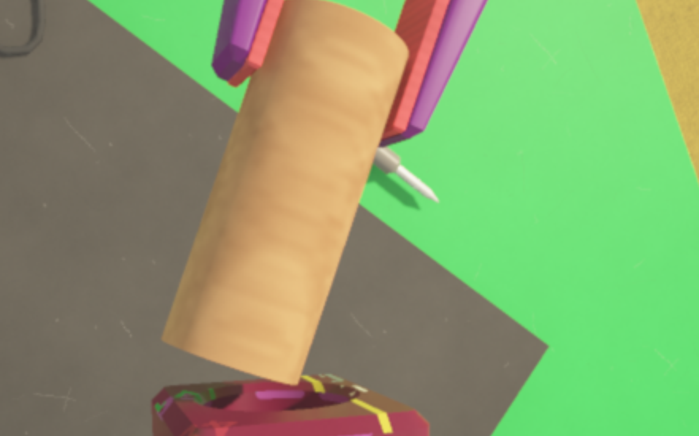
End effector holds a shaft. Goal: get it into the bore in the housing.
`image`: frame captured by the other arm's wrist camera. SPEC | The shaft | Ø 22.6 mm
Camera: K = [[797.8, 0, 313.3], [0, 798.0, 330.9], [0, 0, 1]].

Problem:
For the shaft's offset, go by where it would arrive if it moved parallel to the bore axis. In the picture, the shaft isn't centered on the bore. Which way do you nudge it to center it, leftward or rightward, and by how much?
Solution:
Rightward, 7 mm
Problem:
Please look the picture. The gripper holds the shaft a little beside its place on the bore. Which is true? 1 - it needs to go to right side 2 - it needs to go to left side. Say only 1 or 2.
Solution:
1
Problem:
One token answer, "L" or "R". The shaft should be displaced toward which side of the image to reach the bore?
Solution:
R
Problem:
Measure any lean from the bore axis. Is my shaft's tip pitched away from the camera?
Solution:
No.
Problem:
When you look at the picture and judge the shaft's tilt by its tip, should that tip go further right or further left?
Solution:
The tip should go further right.
